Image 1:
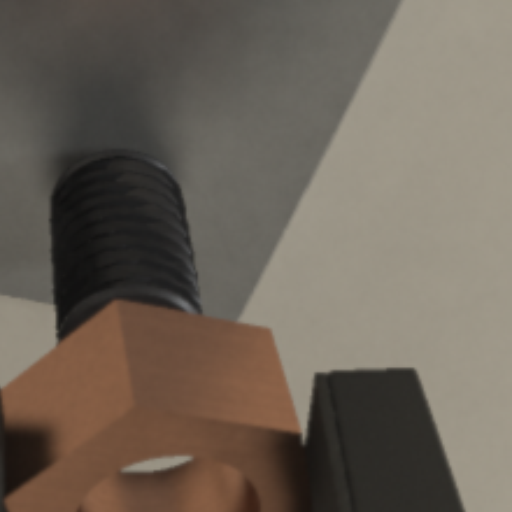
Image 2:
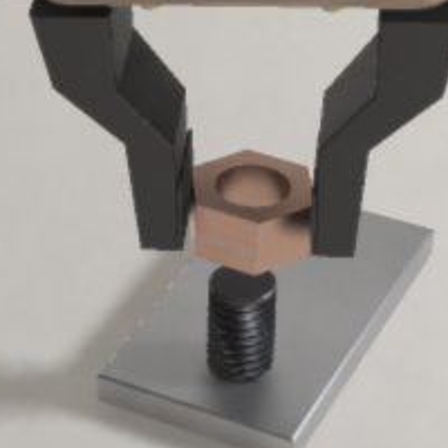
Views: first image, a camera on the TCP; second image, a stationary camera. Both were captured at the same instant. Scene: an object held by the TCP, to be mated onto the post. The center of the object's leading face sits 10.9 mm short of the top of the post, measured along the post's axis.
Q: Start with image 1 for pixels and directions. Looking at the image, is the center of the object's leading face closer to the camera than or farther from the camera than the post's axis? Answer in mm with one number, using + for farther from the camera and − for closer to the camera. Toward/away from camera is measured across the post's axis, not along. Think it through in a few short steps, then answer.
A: Image 1: leading end at (148, 412), post at (132, 346)
Image 2: leading end at (248, 237), post at (242, 280)
Let g be the gap along the axis, d the offset away from image 1's camera, and s the offset to the right in image 1
s ≈ 0.9 mm
In image 1 it looks 6.4 mm out along the axis: 0.7 g + 0.71 d = 6.4
In image 2 it looks 9.7 mm out along the axis: 0.79 g - 0.62 d - 0.01 s = 9.7
Solving: g = 10.9 mm, d = -1.7 mm
Answer: -1.7
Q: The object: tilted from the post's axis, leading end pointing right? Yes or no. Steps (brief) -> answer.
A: Leading end at (148, 412)
10 mm back along its center line: (162, 490)
If it were straight, that would be at (157, 494)
The difference has a component of 5.0 px right
At about 11.12 px/mm, that's 5.0 / 11.12 = 0.4 mm
Its tail end leans asin(0.4 / 10) = 2° that way, so its leading end points left
Answer: no
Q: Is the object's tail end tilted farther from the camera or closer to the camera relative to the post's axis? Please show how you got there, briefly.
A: If it were straight, the object would be seen about 48° from end-on
It's seen about 45° from end-on
Its tail end leans 48 - 45 = 3° closer to the camera, so its leading end points farther from the camera
Answer: closer
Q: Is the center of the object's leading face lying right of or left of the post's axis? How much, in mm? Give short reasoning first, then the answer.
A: Leading end at (148, 412), post at (132, 346)
Gap along the axis ≈ 10.9 mm
Pushed straight on, it lands at (139, 333)
Its miss has a component of 8.7 px right
Scale that way ≈ 9.79 px/mm
Offset = 8.7 / 9.79 = 0.9 mm
Answer: right, 0.9 mm
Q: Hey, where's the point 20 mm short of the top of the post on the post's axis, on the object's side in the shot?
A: (148, 499)
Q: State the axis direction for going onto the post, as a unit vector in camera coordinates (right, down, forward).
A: [-0.03, -0.74, 0.67]
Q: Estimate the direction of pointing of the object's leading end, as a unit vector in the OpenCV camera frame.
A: [-0.07, -0.71, 0.70]
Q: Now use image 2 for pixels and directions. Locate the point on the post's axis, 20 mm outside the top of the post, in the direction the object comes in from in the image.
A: (245, 208)
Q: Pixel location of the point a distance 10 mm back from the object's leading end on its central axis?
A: (251, 199)
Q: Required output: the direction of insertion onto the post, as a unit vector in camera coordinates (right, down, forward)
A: [0.05, 0.72, 0.69]
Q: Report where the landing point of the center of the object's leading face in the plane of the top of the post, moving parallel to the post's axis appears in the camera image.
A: (246, 276)
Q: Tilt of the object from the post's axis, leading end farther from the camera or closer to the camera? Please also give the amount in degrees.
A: closer, 2°
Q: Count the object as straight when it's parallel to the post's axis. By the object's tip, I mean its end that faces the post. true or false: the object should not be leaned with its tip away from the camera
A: false
